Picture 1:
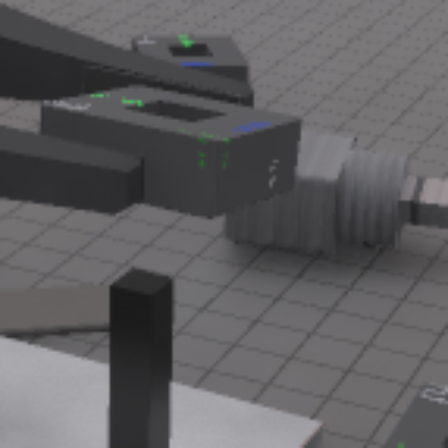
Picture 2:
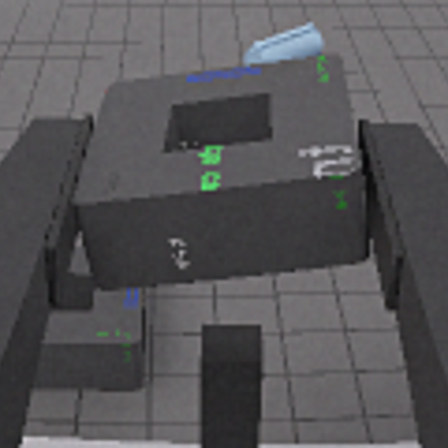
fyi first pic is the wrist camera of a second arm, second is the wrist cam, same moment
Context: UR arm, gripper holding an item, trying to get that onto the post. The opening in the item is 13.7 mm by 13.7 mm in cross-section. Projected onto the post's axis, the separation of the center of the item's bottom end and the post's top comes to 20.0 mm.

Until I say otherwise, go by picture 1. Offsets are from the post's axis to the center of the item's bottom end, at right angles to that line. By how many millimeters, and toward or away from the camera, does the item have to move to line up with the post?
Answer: 2.2 mm away from the camera.
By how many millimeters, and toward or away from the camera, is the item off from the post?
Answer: 2.2 mm toward the camera.
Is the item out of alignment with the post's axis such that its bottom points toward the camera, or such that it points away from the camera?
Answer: toward
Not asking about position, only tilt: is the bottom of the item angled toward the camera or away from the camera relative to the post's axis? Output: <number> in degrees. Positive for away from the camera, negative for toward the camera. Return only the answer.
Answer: -9
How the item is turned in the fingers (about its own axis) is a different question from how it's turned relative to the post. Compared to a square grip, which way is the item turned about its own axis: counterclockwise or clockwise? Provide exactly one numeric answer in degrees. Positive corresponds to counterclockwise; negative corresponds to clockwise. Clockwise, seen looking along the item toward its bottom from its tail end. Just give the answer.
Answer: -1
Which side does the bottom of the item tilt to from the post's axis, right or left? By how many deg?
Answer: 4° left
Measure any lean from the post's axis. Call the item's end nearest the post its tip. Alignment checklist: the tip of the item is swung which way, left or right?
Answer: left
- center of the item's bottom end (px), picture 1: [168, 184]
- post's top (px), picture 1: [142, 281]
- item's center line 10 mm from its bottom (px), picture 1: [174, 128]
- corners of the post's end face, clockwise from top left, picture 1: [109, 284], [132, 267], [174, 277], [152, 295]
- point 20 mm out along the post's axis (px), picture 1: [144, 178]
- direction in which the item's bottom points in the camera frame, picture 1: [-0.12, 0.95, 0.30]
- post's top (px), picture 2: [231, 342]
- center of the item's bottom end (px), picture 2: [234, 205]
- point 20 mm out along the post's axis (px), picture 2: [234, 224]
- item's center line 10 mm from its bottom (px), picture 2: [222, 141]
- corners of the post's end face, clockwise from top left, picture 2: [202, 323], [261, 324], [263, 362], [200, 361]
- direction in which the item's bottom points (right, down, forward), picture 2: [0.16, 0.92, 0.37]
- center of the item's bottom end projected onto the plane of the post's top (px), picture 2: [231, 322]
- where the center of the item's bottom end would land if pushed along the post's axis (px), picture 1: [166, 287]
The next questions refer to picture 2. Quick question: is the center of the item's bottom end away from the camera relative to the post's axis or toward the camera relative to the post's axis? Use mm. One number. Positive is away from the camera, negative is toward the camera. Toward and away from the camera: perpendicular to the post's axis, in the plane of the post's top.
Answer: +4.9
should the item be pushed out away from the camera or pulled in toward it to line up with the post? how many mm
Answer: pulled in toward the camera, 4.9 mm
